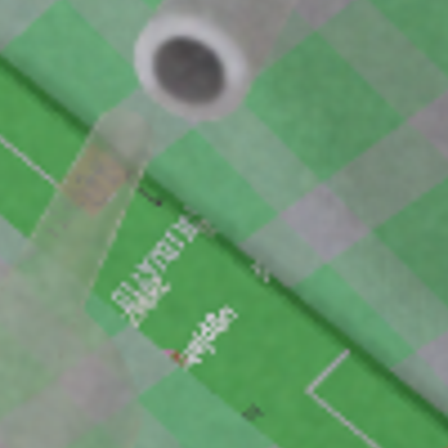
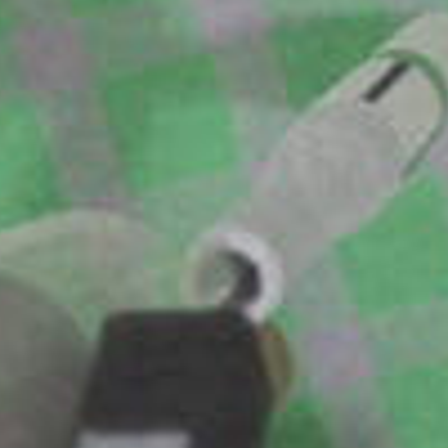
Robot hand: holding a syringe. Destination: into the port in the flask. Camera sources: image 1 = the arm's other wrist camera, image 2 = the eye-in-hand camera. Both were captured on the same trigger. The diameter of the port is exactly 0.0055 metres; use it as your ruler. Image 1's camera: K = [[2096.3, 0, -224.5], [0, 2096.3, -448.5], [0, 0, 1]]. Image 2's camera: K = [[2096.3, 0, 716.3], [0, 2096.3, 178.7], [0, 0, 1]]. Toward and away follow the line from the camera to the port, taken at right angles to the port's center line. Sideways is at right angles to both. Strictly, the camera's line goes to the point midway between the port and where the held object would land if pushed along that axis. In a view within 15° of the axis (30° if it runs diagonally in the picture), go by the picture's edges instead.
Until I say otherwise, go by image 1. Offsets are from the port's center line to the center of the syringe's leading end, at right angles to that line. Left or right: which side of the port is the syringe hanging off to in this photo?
left

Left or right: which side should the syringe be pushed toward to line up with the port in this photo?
right

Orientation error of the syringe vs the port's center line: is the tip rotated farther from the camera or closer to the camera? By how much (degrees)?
6 deg closer

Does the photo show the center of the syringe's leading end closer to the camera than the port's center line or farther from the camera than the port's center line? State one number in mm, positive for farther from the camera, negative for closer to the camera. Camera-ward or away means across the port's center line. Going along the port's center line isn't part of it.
1.9

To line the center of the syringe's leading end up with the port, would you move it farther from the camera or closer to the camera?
Closer
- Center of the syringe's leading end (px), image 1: x=126, y=132
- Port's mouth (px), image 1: x=189, y=70
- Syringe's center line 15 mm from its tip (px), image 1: x=51, y=278
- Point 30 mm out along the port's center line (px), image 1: x=39, y=320
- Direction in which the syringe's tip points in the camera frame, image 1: [0.45, -0.39, 0.80]
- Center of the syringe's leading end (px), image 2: x=209, y=275
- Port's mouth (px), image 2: x=228, y=282
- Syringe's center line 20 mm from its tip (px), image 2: x=111, y=326
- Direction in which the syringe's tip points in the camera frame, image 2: [0.09, -0.13, 0.99]
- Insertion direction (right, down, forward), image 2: [-0.01, -0.19, 0.98]
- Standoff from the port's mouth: 7.5 mm
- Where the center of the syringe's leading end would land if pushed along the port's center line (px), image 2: x=230, y=253
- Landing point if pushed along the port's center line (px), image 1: x=160, y=78
